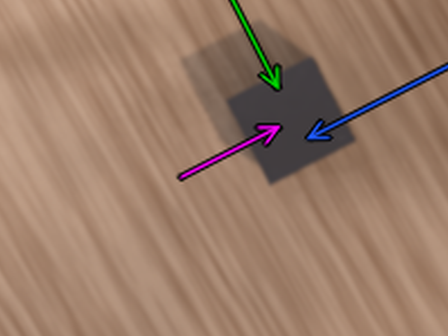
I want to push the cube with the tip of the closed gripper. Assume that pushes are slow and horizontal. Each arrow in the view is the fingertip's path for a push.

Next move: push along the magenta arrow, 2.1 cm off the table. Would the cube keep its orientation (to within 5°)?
Yes
